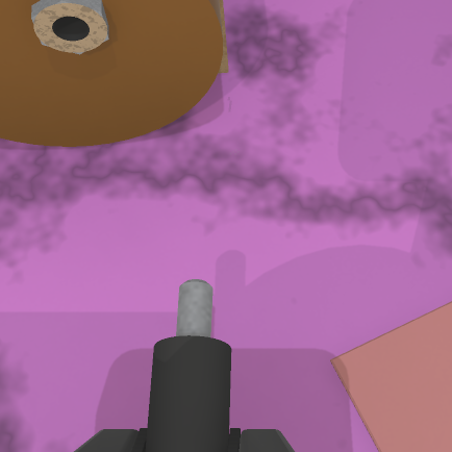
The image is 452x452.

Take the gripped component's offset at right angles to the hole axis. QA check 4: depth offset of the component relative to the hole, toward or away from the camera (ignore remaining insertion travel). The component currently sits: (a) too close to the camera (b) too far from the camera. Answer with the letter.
b
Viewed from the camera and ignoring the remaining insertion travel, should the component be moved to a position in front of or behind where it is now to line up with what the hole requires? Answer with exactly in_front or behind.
in_front
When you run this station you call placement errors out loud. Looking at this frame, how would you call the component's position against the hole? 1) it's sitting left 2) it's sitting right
2
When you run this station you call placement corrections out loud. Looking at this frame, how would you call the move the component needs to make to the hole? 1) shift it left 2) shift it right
1
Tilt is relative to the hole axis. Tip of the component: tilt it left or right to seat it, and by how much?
Left by 6°
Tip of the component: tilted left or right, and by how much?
Right by 6°
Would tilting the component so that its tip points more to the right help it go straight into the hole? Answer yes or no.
no
